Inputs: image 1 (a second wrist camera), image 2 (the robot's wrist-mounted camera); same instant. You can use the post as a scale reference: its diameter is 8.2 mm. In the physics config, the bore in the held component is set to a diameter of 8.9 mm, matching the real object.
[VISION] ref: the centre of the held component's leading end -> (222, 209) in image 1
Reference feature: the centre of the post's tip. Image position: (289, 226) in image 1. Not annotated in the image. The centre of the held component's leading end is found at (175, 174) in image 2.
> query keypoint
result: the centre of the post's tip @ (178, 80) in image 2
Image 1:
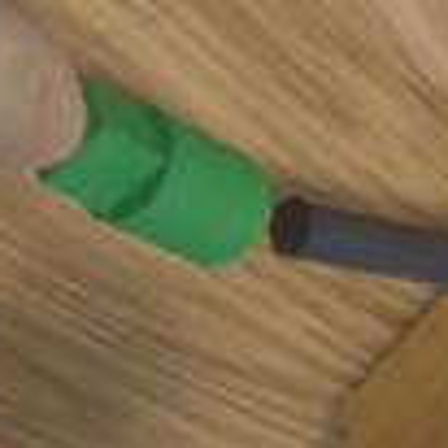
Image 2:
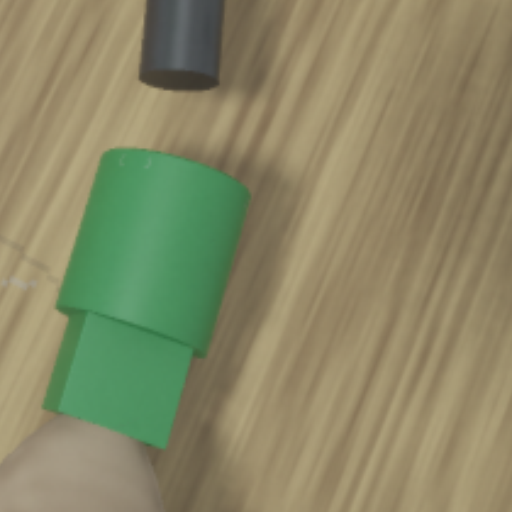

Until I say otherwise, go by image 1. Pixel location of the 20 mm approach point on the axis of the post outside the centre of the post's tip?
(162, 195)
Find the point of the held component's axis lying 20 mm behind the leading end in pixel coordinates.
(106, 152)
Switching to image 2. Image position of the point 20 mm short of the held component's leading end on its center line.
(121, 359)
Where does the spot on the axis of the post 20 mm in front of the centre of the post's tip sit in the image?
(161, 269)
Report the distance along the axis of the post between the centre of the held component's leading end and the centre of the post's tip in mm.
9.7 mm
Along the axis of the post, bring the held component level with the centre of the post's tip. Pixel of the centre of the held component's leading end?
(183, 85)
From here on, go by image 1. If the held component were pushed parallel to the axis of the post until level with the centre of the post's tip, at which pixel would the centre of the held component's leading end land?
(281, 224)
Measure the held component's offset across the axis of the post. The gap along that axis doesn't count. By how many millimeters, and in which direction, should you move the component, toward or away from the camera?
1.6 mm toward the camera
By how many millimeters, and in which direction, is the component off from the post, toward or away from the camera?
1.6 mm away from the camera
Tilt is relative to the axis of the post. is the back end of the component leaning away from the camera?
no
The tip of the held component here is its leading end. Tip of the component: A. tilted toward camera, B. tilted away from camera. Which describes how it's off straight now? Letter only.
B
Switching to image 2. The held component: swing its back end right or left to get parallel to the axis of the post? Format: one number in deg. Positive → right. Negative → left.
10
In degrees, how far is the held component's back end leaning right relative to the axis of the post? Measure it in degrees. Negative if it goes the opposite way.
-10
